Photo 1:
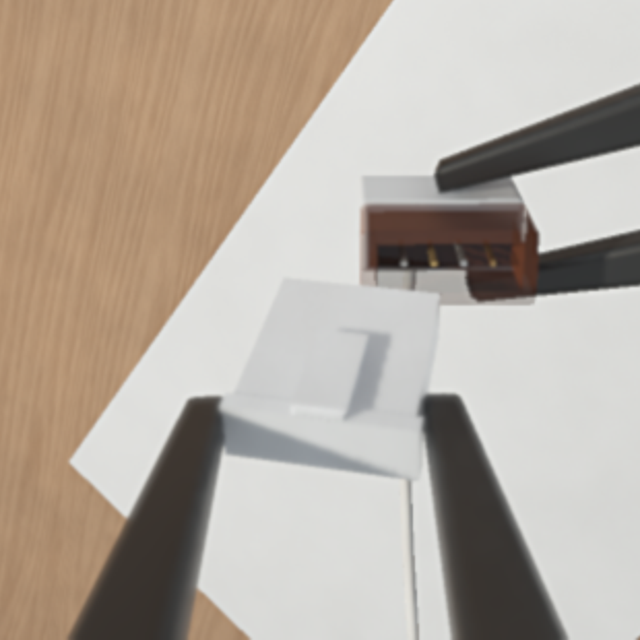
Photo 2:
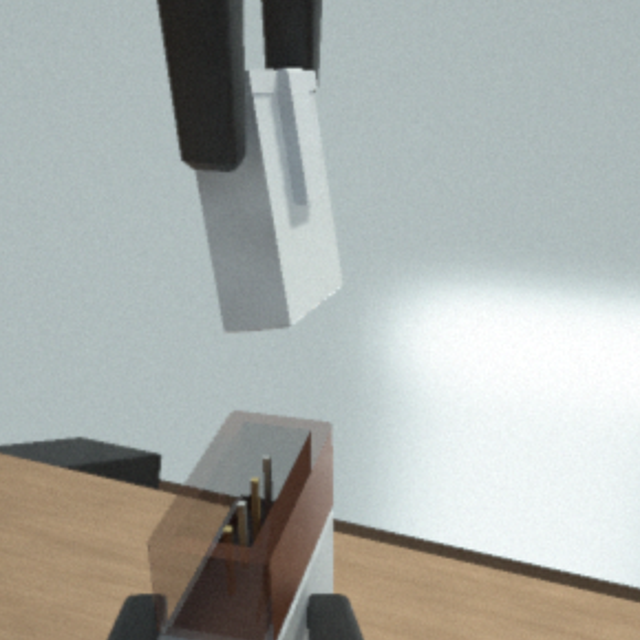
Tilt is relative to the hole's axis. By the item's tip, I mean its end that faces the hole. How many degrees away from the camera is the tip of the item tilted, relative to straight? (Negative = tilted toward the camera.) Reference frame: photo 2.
-15°
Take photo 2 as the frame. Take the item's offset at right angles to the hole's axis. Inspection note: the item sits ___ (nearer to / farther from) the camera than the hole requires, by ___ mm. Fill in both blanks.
Farther from, 12 mm
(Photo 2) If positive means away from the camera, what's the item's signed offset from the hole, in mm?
+12 mm
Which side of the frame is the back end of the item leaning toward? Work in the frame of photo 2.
Left
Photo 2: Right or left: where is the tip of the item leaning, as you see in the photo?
right
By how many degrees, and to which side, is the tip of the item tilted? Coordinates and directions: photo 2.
7° to the right
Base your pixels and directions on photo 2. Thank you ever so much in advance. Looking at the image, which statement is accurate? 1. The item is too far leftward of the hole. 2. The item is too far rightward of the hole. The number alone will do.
2
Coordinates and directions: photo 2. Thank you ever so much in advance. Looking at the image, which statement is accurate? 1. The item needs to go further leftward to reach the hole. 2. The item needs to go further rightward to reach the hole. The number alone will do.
1
